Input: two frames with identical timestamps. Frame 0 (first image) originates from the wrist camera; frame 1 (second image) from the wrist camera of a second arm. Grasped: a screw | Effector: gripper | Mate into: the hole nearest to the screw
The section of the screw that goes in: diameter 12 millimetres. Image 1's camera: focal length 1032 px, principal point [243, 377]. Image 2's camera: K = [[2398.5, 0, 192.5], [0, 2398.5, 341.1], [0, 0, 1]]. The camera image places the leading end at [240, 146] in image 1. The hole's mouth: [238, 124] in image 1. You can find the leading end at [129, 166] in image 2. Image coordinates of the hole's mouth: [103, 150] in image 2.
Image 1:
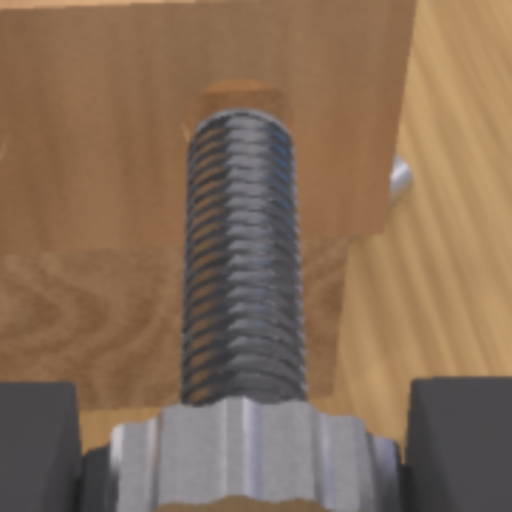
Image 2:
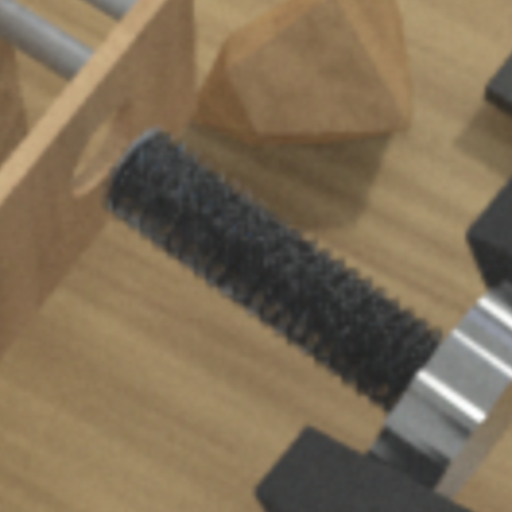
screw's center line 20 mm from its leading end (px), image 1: [242, 286]
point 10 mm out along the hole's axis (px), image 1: [244, 186]
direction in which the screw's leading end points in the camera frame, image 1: [-0.01, -0.82, 0.58]
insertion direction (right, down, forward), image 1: [-0.06, -0.80, 0.60]
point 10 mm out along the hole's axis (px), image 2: [174, 195]
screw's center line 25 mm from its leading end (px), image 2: [302, 292]
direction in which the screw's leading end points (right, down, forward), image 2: [-0.78, -0.58, 0.22]
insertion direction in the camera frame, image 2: [-0.82, -0.53, 0.23]
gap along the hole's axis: 3.7 mm
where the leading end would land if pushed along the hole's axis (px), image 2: [103, 149]
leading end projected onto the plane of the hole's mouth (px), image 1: [238, 124]

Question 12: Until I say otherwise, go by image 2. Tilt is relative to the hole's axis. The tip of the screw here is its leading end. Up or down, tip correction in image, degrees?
Down 3°

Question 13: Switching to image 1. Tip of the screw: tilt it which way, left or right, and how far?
3° to the left

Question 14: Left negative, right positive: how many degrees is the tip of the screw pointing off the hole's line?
3°
